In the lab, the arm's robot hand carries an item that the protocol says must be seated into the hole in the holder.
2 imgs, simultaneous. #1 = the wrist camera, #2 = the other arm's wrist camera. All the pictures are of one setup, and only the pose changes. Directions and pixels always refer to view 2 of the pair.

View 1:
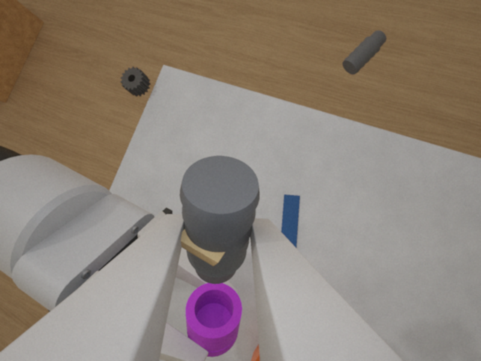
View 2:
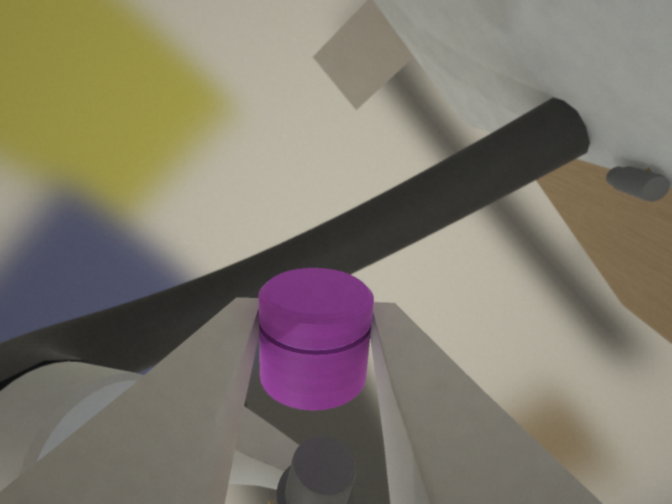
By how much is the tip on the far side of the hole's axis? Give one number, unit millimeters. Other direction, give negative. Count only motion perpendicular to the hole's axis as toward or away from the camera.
-2
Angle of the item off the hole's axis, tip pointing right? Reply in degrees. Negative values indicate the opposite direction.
9

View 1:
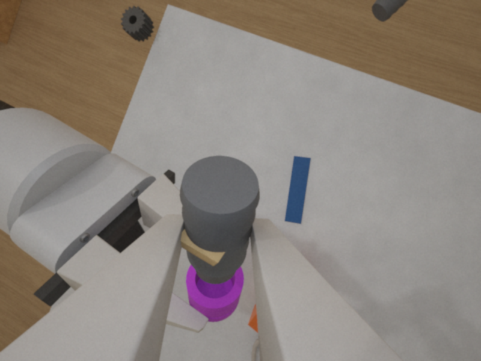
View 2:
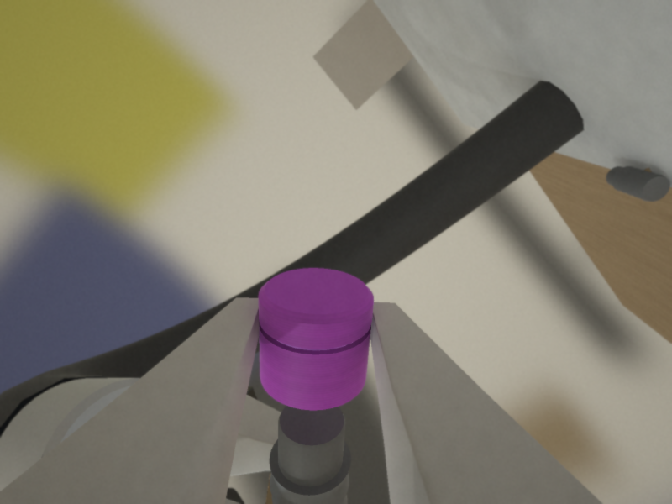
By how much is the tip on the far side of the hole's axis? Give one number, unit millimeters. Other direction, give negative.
0
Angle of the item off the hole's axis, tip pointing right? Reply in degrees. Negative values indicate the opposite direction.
0

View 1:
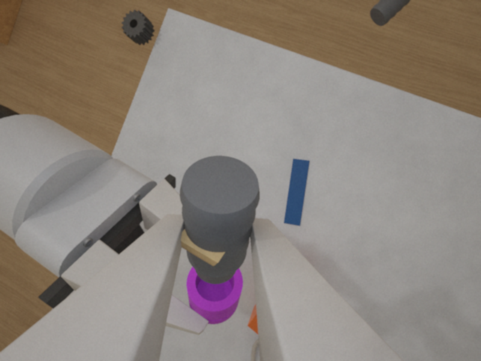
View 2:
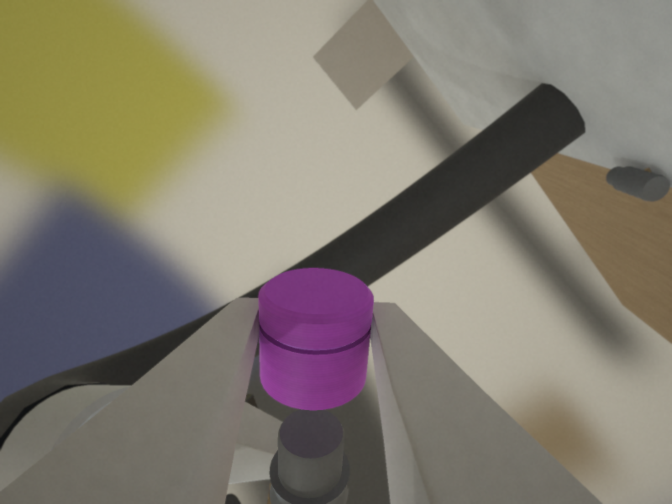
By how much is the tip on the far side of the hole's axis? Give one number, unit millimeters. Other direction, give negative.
0
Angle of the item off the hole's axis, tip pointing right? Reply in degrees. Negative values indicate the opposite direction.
0

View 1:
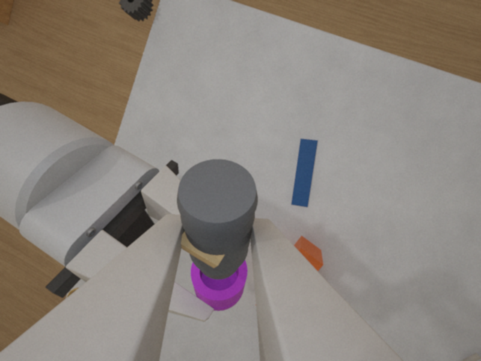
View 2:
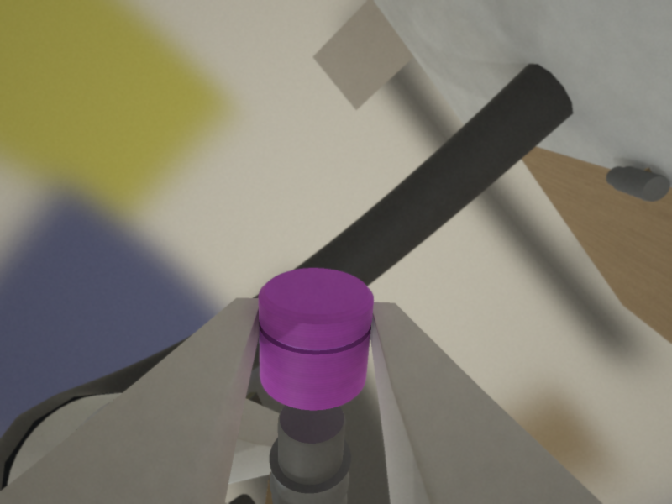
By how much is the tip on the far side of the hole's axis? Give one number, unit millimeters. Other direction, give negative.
0
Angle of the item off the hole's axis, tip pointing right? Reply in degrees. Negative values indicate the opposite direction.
0

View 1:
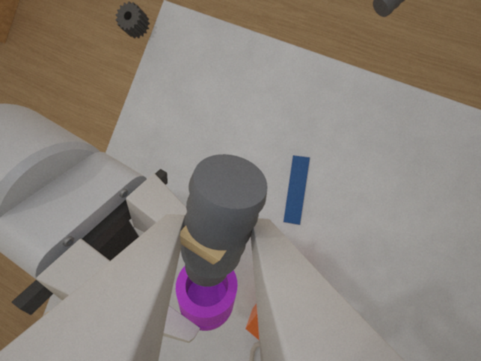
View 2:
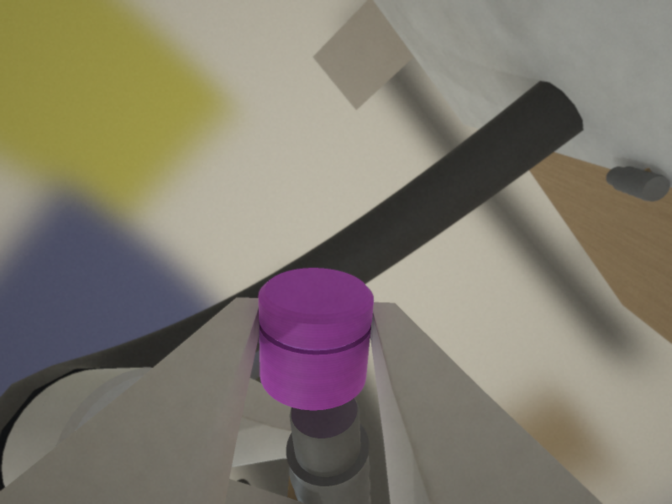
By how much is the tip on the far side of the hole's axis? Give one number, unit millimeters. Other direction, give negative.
-2
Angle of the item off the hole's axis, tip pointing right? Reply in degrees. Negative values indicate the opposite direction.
-6

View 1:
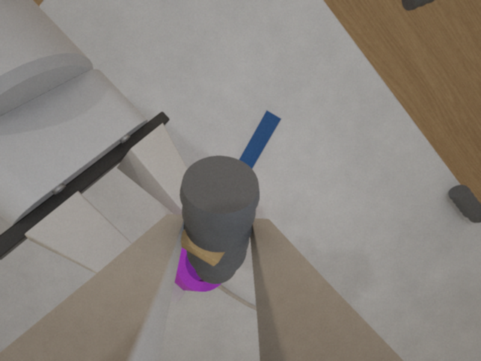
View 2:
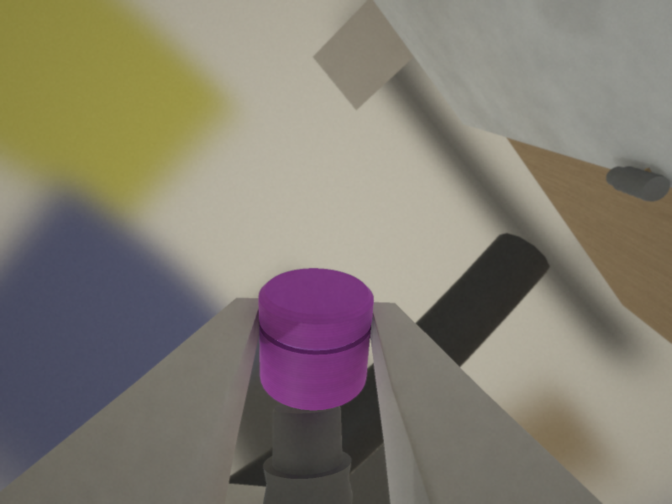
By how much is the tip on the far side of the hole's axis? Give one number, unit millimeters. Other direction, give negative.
1
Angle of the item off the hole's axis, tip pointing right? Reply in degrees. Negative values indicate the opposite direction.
-3
